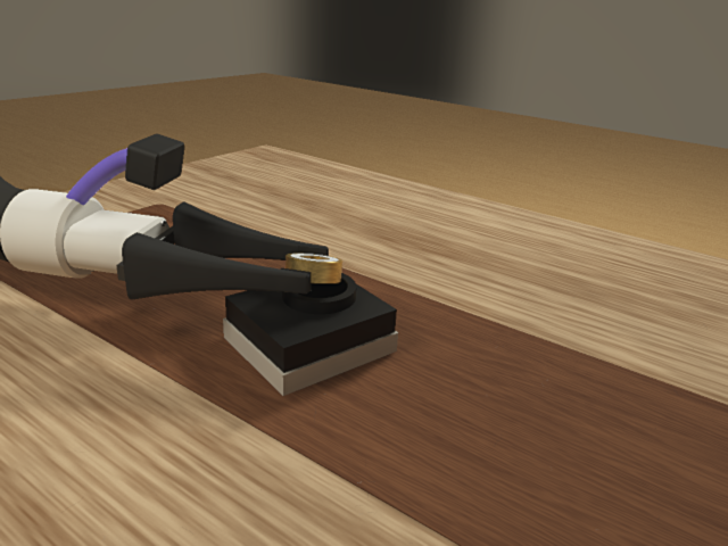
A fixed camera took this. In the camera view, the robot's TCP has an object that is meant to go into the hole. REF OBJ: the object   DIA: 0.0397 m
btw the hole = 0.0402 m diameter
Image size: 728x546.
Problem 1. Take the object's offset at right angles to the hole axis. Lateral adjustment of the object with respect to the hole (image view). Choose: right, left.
Right
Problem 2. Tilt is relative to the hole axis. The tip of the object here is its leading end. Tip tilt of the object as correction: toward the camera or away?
As correction, the tip should be tilted 17° away from the camera.
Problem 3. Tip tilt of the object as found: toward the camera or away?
As found, the tip is tilted 17° toward the camera.
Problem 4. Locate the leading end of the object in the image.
[312, 278]
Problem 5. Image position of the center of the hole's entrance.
[319, 284]
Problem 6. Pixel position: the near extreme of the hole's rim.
[319, 297]
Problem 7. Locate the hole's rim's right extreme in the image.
[347, 285]
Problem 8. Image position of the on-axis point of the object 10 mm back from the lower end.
[314, 264]
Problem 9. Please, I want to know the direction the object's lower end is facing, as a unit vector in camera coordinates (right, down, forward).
[-0.11, 0.98, 0.14]
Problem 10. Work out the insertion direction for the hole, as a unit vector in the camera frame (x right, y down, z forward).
[-0.05, 0.90, 0.43]
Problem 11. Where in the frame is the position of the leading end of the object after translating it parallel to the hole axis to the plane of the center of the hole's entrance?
[312, 285]
